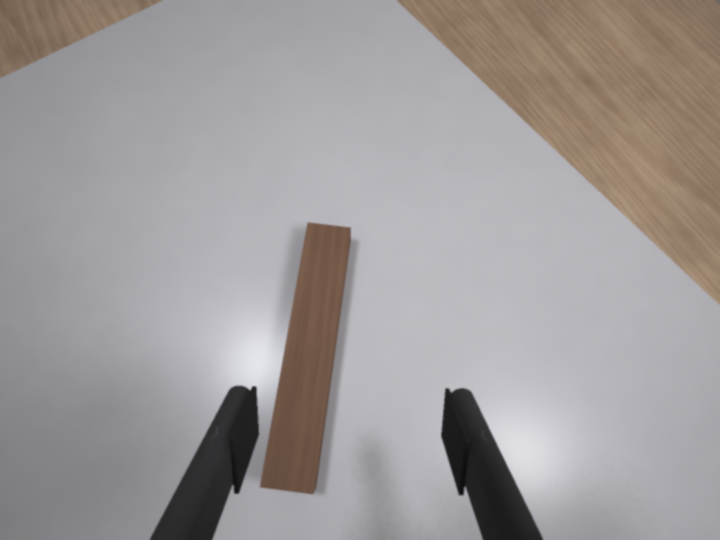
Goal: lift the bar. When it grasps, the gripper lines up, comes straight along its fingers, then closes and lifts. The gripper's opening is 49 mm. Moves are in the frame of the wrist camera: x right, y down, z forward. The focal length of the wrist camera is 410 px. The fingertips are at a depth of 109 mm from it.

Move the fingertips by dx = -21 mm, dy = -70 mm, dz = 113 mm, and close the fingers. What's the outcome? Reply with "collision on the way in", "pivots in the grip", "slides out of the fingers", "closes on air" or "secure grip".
closes on air

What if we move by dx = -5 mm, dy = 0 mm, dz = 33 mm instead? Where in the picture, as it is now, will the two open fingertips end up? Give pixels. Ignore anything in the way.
(266, 377) and (407, 379)

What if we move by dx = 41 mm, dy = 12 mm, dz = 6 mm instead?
(409, 444) and (583, 446)

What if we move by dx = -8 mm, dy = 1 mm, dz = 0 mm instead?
(226, 414) and (411, 416)

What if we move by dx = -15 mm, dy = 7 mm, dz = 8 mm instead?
(214, 424) and (386, 426)

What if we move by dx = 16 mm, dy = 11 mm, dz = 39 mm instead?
(328, 404) and (463, 405)

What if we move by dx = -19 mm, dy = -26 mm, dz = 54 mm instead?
(244, 297) and (368, 299)

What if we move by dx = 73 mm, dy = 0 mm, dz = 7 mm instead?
(523, 402) and (695, 404)
